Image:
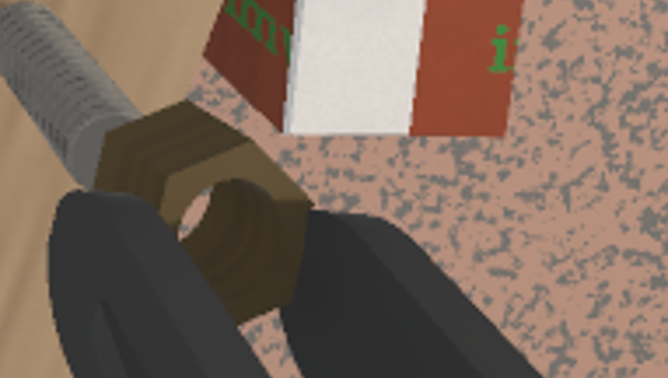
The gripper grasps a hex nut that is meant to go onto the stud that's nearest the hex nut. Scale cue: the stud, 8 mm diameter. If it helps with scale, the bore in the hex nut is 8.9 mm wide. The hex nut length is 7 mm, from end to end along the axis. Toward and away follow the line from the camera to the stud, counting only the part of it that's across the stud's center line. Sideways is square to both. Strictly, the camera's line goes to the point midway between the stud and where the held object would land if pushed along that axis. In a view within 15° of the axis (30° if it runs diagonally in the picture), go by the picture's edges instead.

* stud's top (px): (115, 155)
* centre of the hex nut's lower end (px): (162, 189)
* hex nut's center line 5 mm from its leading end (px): (211, 225)
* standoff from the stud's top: 4.9 mm
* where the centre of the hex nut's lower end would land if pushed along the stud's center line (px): (129, 149)
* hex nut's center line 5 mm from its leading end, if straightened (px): (198, 235)
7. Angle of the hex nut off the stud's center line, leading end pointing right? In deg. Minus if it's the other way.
-13.8
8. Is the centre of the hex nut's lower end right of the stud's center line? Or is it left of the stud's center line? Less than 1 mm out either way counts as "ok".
right
